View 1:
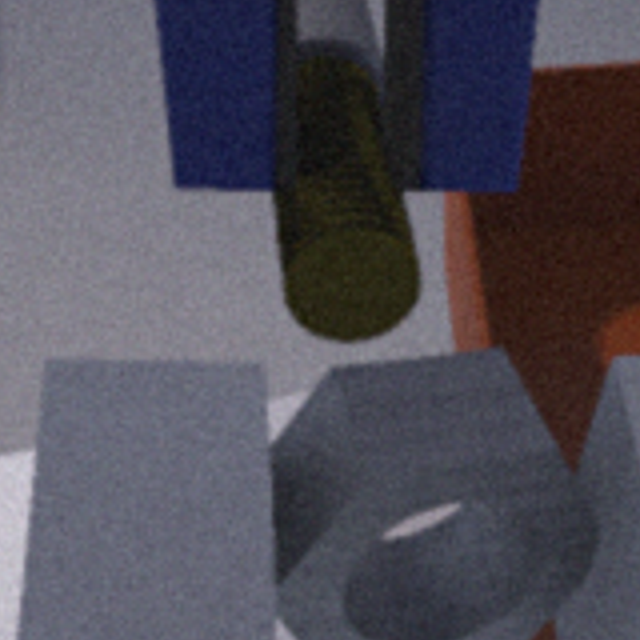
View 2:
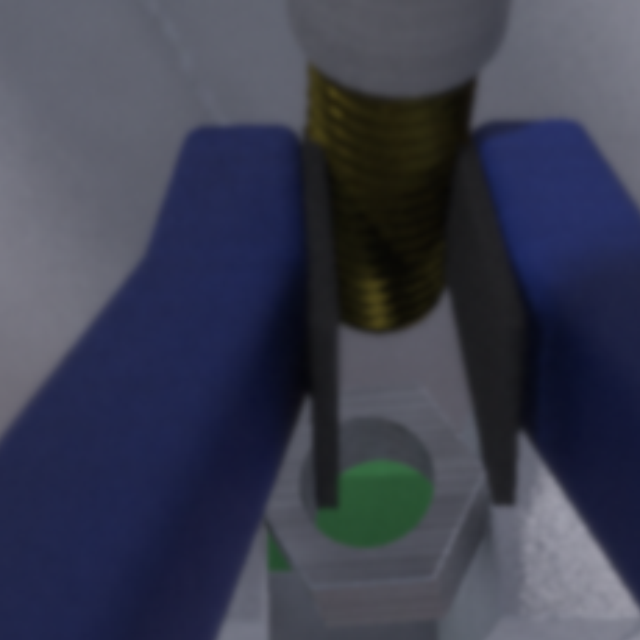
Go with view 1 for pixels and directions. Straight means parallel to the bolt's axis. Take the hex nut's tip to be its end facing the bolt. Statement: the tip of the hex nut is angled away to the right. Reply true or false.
false
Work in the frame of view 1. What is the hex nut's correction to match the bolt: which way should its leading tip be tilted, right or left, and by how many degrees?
Right, 9 degrees
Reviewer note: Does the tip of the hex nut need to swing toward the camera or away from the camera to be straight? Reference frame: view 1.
The tip needs to swing 3° away from the camera.
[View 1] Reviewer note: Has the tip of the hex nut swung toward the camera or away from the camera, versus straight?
The tip has swung 3° toward the camera.
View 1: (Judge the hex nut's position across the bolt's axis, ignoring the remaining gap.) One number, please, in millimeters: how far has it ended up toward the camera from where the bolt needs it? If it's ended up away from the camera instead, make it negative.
+5.0 mm
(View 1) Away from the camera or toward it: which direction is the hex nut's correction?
Away from the camera.
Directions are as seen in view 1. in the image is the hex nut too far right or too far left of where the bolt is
too far right
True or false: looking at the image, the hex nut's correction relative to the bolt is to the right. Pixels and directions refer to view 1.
False
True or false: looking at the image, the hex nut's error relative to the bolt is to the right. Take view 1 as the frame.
True
